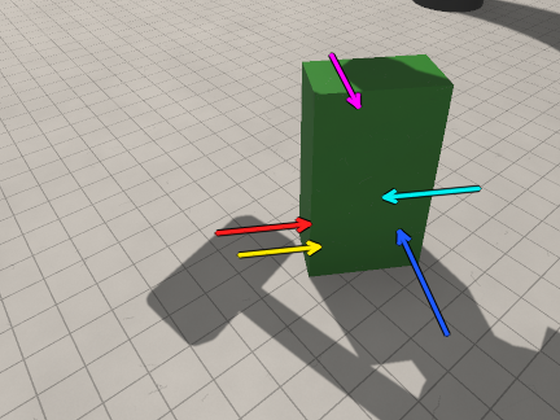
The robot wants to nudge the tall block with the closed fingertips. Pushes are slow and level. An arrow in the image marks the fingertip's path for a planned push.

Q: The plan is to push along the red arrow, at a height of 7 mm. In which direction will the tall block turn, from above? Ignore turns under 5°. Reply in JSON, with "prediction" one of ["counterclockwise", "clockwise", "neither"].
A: {"prediction": "clockwise"}
